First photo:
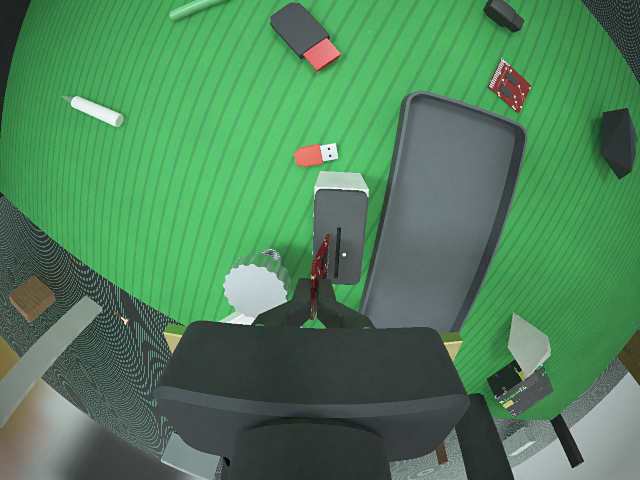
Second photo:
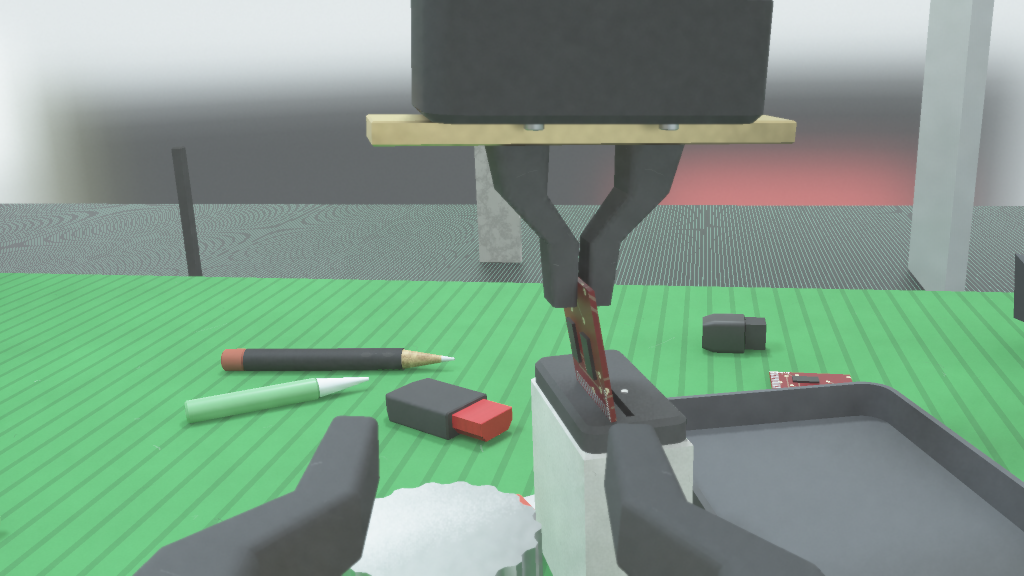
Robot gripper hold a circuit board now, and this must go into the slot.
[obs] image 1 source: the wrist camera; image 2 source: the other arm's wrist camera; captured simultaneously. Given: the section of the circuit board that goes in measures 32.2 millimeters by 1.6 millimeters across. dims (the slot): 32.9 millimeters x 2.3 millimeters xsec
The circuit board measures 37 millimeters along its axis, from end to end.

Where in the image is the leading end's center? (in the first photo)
x=327, y=259
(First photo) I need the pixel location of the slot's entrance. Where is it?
x=337, y=254
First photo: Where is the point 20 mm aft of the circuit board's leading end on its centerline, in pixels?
x=320, y=276
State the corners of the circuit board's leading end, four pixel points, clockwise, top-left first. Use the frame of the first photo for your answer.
x=327, y=233, x=329, y=234, x=327, y=282, x=324, y=282
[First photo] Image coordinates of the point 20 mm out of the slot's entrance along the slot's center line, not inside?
x=337, y=271
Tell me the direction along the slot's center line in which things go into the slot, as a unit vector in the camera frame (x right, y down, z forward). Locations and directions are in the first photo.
[0.06, -0.39, 0.92]
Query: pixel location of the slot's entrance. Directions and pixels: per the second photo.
x=611, y=393
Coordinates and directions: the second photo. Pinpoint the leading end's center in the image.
x=595, y=399
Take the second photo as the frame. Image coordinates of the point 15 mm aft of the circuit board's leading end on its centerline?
x=587, y=351
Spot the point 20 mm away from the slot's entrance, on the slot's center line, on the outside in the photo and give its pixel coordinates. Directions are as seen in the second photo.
x=610, y=327
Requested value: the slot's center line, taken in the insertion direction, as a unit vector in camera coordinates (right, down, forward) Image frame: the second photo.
[0.04, 0.96, 0.28]
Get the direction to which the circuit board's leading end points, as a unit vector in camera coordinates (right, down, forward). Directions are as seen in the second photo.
[0.19, 0.94, 0.30]
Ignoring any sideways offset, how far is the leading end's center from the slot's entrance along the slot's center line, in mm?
0 mm
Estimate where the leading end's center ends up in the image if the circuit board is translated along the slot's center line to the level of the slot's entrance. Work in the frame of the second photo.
x=595, y=400
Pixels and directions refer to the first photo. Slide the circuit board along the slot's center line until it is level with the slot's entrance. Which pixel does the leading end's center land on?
x=327, y=259
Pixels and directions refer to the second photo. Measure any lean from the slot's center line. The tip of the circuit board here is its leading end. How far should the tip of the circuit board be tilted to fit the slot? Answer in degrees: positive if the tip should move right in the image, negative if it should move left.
-9°
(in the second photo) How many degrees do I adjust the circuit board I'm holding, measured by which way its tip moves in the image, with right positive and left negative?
-9°
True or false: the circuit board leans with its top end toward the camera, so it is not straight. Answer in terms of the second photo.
True
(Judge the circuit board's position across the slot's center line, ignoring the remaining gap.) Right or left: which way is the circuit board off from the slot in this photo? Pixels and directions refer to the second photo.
It's off to the left.
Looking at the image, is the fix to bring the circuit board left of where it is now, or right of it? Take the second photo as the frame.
The fix is to bring it right.
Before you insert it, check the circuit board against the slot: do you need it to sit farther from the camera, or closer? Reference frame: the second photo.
Farther
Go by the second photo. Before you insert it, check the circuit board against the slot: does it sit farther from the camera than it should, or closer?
Closer
